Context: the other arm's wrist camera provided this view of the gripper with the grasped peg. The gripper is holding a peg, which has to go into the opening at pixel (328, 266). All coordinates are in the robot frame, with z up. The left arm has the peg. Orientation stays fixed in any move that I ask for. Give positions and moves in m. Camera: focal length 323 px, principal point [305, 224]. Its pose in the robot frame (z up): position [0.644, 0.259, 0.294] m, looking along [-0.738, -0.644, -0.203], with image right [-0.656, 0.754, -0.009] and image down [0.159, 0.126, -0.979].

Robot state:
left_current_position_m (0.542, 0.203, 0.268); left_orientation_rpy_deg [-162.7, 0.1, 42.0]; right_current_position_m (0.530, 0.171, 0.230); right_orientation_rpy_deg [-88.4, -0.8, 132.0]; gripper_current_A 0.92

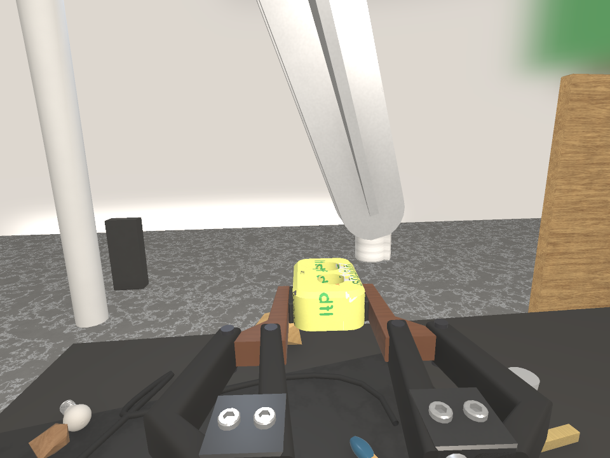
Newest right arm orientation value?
[-88.4, -0.8, 132.0]

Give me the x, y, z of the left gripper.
(0.542, 0.203, 0.268)

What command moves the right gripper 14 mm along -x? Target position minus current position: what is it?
(-0.014, 0.000, 0.000)
